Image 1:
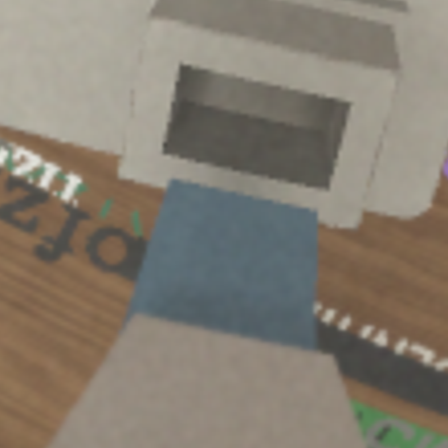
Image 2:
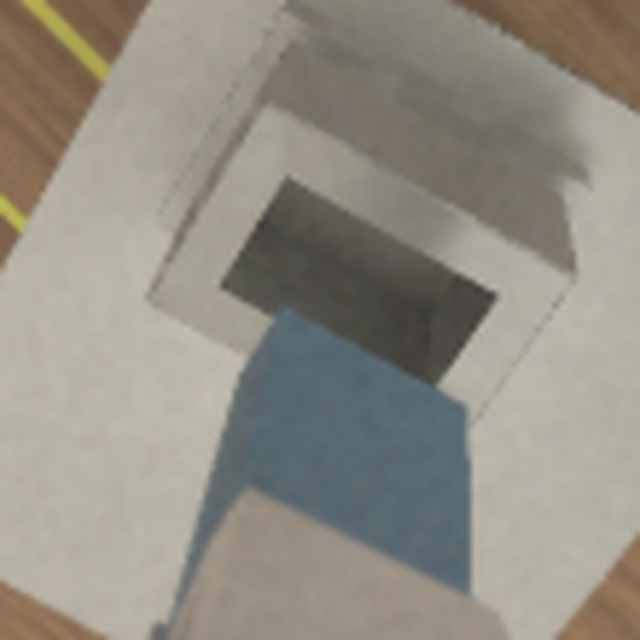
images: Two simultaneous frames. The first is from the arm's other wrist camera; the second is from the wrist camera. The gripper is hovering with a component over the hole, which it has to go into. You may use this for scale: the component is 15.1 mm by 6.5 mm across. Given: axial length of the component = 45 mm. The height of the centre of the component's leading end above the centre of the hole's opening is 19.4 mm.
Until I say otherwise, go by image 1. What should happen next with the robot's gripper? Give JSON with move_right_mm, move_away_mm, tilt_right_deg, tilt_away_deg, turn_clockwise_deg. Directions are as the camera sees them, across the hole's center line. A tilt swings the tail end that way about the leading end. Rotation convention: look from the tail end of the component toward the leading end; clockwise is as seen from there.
{"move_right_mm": 0.2, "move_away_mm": -1.8, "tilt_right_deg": 0, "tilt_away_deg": 0, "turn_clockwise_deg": 0}

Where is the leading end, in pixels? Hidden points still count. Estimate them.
(238, 217)

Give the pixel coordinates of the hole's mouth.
(255, 129)

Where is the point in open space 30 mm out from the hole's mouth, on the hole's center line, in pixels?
(234, 254)

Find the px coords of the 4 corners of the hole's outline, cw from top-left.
(180, 63), (352, 102), (328, 191), (161, 153)

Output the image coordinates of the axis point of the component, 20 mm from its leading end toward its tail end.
(219, 326)

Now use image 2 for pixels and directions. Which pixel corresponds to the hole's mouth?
(358, 292)

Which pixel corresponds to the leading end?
(354, 385)

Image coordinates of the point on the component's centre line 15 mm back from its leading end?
(340, 494)

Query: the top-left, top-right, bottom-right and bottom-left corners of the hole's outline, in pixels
(286, 175), (500, 295), (427, 401), (217, 287)

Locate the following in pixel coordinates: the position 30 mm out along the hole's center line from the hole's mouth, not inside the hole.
(329, 478)

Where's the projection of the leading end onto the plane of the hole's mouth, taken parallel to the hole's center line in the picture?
(369, 276)

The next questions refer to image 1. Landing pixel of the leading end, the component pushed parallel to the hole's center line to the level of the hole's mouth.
(251, 142)
